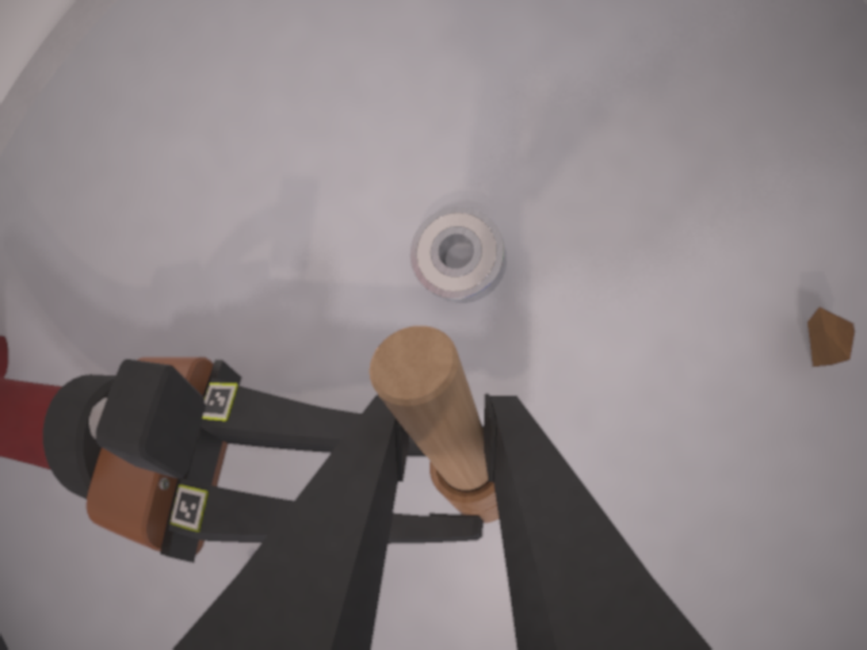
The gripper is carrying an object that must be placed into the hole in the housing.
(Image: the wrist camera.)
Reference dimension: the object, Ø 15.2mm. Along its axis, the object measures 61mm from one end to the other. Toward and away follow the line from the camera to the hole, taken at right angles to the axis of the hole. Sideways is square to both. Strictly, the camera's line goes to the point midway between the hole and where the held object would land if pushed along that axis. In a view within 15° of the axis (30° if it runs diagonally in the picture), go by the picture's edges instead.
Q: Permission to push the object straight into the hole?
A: Yes. It's lined up and straight, so push it straight in.
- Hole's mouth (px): (467, 465)
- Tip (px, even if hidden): (467, 464)
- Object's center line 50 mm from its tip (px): (426, 389)
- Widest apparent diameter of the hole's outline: 55 px
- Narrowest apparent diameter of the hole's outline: 51 px
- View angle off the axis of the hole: 18 degrees
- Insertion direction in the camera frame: [0.22, 0.56, 0.80]
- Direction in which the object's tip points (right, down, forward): [0.22, 0.56, 0.80]
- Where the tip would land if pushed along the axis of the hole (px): (467, 464)
